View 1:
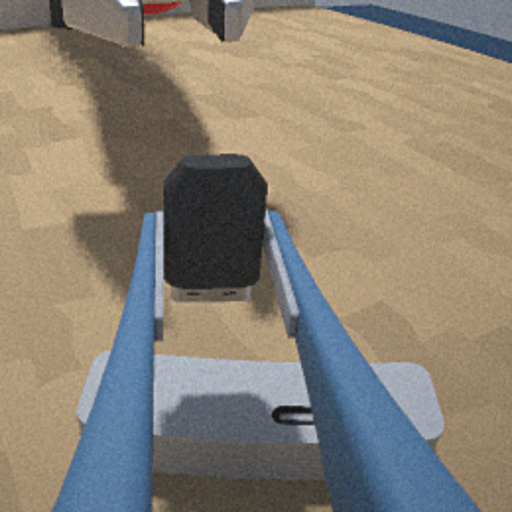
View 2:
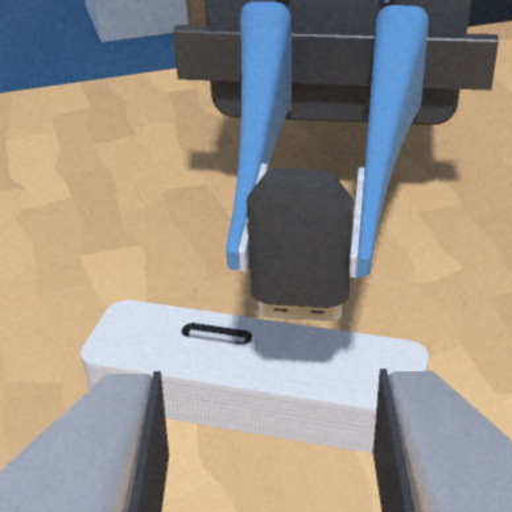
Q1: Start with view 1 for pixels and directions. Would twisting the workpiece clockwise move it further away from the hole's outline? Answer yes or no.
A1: No
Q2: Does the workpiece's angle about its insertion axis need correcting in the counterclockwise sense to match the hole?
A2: No.
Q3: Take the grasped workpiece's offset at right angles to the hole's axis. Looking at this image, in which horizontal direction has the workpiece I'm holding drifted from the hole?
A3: To the left.
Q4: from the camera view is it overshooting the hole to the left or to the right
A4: to the left
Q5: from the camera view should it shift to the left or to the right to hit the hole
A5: to the right
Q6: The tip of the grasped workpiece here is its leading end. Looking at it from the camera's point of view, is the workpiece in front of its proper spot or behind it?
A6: behind
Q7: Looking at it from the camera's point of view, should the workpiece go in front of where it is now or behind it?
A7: front
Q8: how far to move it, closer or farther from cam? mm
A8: closer, 14.3 mm
